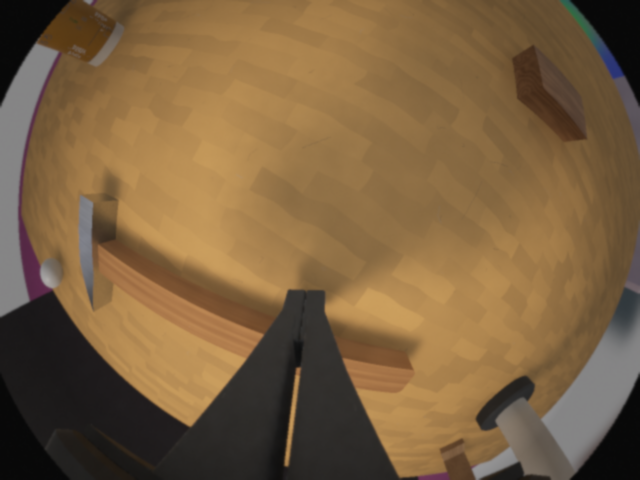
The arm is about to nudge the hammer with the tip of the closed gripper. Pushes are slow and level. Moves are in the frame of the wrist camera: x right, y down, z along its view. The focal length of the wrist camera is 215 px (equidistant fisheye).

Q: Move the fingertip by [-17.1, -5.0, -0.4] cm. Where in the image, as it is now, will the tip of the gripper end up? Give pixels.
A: [98, 220]

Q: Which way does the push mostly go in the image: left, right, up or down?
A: left

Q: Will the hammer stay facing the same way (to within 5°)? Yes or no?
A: No

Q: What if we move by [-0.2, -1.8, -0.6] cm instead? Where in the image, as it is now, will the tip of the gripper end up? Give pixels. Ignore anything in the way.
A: [300, 273]

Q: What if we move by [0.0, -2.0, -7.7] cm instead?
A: [278, 327]

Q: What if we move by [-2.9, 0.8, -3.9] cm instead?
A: [229, 348]
